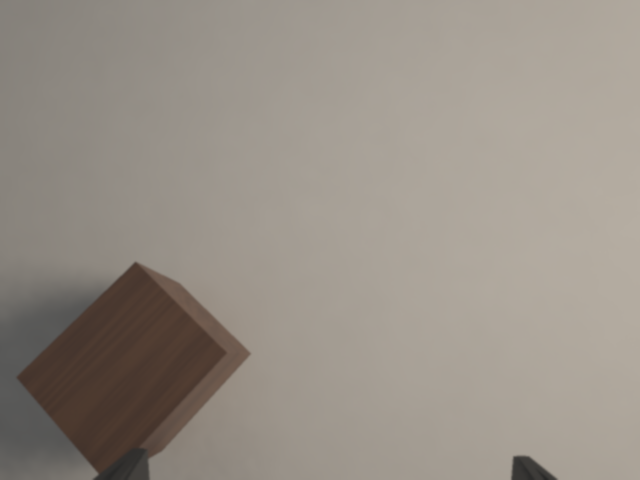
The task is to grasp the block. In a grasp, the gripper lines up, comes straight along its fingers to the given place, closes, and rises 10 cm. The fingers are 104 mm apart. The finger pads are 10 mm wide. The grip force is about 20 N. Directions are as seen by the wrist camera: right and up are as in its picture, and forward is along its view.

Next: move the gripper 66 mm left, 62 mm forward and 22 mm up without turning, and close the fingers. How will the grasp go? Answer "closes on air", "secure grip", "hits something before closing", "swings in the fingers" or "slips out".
secure grip

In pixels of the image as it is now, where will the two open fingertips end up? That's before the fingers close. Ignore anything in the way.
(54, 339) and (292, 342)
